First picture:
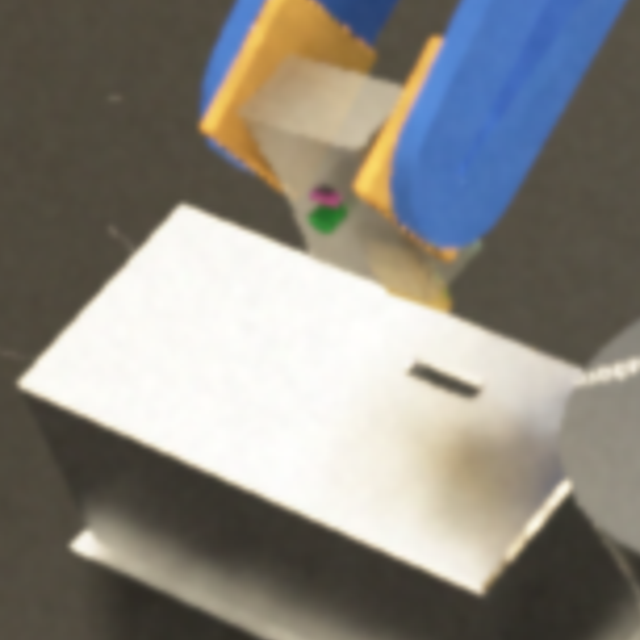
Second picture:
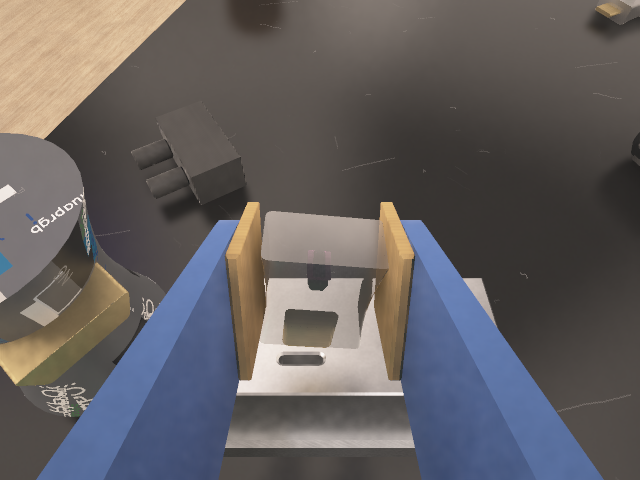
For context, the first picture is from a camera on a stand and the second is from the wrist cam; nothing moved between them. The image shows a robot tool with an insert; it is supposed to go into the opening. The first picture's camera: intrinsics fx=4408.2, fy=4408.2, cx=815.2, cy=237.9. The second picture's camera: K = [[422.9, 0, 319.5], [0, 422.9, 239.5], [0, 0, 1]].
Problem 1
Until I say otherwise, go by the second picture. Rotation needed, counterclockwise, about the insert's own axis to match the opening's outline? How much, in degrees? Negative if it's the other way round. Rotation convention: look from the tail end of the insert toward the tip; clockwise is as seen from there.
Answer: 0
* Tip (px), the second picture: (306, 342)
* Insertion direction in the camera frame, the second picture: [0.00, 0.67, 0.74]
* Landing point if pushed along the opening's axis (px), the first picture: (441, 361)
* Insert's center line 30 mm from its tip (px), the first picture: (336, 130)
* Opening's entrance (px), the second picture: (301, 358)
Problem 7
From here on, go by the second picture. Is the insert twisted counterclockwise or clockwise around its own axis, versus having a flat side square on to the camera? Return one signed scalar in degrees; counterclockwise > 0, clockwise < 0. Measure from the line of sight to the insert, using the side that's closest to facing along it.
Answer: +9
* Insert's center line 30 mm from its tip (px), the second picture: (322, 257)
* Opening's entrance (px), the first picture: (442, 376)
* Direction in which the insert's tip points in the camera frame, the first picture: [0.28, 0.69, 0.67]
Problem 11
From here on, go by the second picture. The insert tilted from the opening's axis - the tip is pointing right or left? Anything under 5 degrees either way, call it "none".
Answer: Left
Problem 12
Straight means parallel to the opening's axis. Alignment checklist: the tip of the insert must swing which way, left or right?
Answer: right
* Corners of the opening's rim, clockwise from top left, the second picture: (279, 354), (323, 354), (323, 363), (278, 363)
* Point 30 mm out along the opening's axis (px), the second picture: (295, 289)
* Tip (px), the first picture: (419, 299)
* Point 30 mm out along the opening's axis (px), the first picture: (384, 219)
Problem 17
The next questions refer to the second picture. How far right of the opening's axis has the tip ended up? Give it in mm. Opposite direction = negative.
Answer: +1.5
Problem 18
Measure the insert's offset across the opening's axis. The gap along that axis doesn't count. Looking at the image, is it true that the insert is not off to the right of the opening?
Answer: No
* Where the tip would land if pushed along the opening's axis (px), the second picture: (307, 366)
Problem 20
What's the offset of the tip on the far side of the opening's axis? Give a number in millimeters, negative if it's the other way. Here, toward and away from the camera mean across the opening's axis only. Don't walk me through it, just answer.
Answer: -2.2
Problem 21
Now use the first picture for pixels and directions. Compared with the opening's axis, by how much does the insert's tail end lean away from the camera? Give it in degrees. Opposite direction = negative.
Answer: +5
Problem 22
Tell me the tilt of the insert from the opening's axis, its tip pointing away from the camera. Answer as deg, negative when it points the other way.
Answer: -5
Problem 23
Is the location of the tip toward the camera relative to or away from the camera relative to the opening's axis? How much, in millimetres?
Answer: Away, 2.6 mm
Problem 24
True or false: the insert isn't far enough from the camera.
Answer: False
